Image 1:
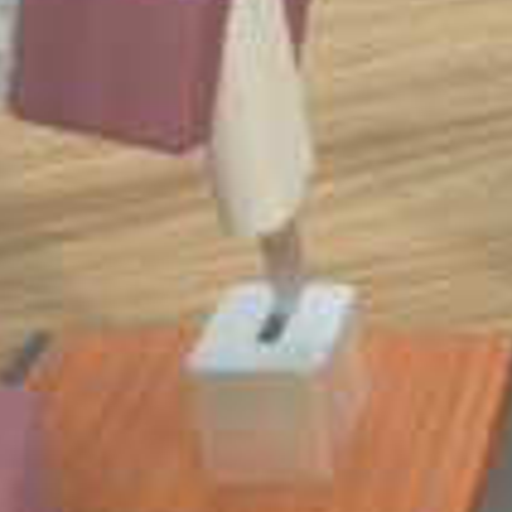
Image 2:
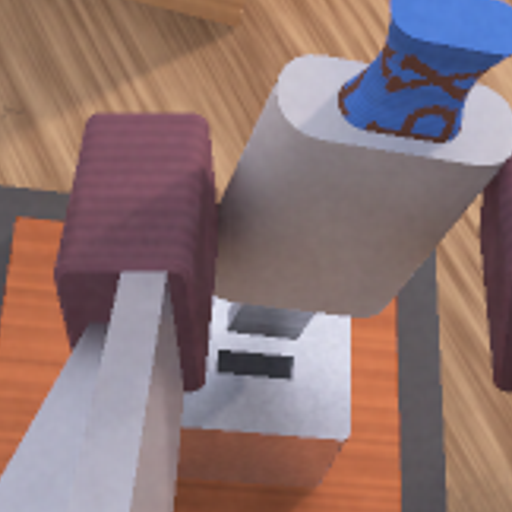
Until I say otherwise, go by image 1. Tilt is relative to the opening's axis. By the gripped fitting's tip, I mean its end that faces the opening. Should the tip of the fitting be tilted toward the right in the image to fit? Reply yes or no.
no
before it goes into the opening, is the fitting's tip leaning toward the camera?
no
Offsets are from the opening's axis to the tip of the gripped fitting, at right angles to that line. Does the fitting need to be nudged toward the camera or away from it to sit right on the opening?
Away from it
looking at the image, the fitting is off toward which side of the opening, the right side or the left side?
the right side
